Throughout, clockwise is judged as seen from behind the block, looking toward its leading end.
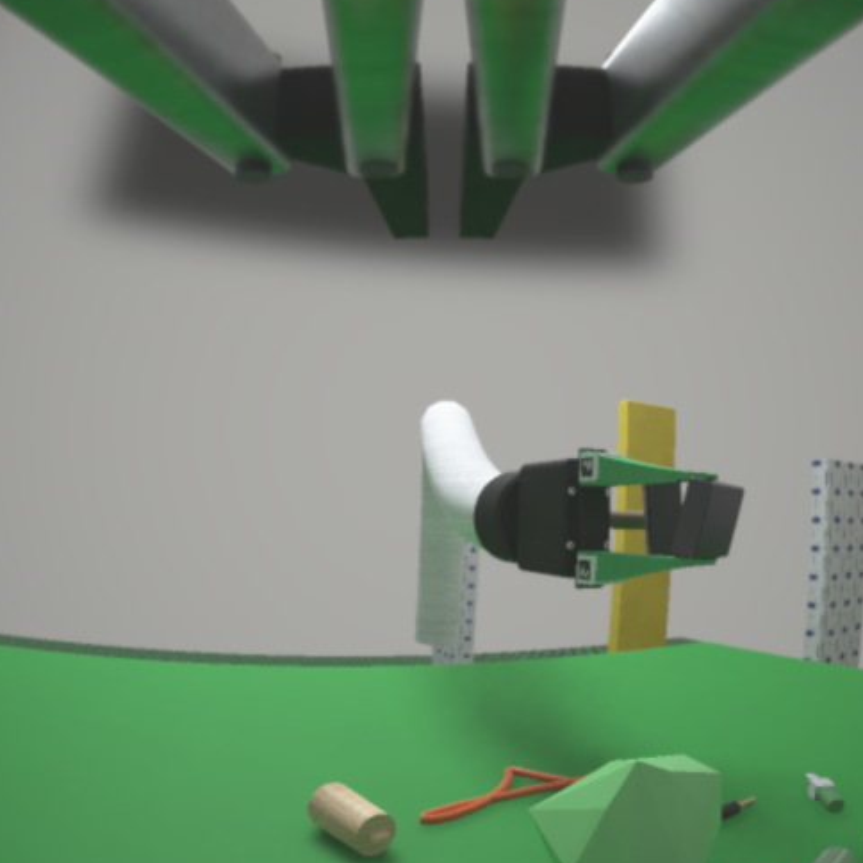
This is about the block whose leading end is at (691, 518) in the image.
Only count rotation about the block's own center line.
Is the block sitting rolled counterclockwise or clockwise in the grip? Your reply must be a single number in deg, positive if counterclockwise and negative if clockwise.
+14.5
